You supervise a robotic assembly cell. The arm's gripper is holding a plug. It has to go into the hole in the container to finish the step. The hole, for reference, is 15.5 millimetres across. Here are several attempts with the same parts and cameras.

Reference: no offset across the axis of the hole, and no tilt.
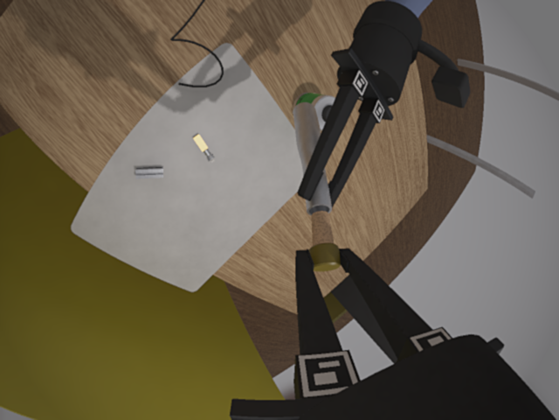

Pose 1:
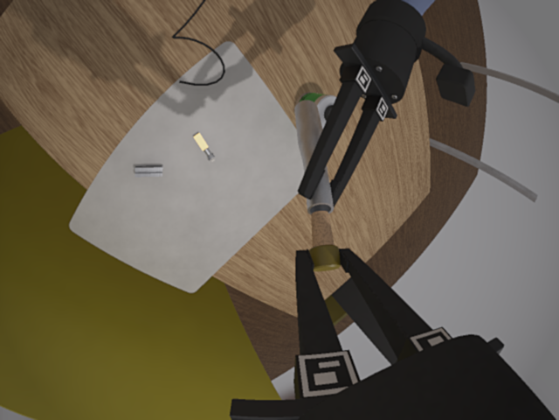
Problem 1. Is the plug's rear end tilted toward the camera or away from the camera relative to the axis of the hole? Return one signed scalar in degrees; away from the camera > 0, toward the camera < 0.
6.0
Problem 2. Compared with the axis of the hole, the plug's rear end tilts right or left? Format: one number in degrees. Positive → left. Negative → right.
-0.5
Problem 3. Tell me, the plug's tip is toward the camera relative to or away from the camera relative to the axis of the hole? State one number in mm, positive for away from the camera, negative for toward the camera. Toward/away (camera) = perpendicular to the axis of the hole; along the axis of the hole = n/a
3.6

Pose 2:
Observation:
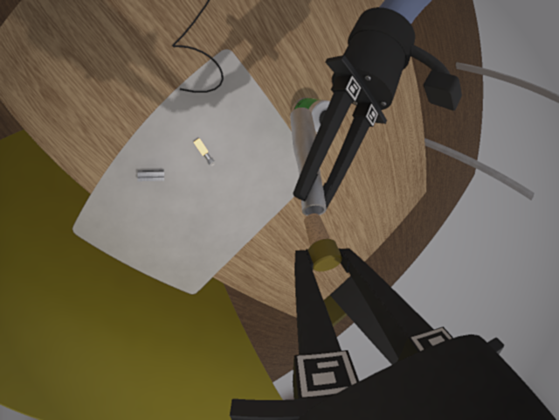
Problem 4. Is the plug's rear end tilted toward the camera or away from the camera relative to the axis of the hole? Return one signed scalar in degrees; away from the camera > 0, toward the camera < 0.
-10.3
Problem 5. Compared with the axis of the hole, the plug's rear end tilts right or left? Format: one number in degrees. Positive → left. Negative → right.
-10.9
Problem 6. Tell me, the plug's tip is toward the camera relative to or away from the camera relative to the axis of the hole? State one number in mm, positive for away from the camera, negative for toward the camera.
-0.6

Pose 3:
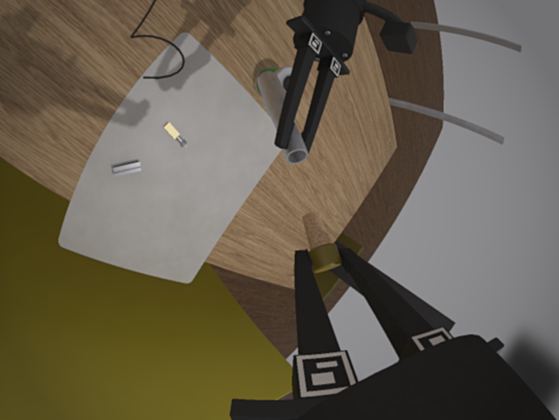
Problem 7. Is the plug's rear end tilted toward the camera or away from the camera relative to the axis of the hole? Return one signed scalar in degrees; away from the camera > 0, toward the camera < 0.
0.3
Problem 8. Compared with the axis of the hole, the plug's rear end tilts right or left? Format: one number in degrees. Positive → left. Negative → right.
-1.1
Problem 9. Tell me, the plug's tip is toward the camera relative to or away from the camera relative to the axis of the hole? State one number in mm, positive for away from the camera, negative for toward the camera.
3.7

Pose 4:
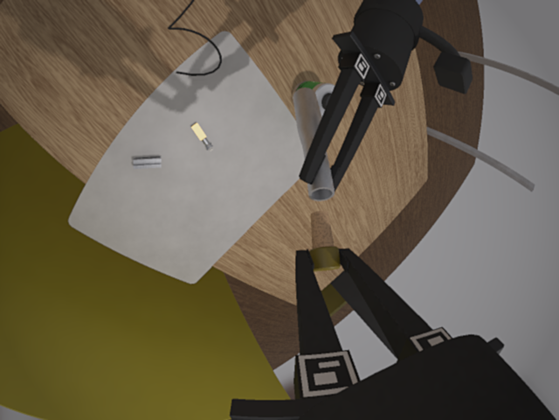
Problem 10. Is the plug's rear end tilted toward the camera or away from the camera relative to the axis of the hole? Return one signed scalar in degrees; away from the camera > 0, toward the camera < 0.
8.1
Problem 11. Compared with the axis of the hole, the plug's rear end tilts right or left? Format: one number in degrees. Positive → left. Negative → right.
-0.1
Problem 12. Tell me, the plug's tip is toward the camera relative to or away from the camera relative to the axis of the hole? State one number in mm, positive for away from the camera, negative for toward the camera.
4.5

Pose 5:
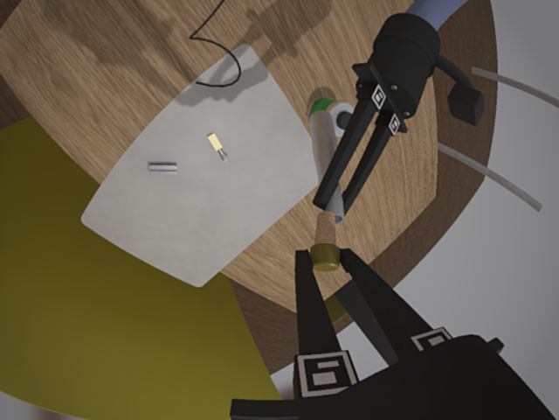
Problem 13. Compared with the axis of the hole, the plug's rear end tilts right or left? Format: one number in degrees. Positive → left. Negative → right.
4.4
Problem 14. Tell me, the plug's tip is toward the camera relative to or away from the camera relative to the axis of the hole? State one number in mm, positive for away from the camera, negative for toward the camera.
-9.5
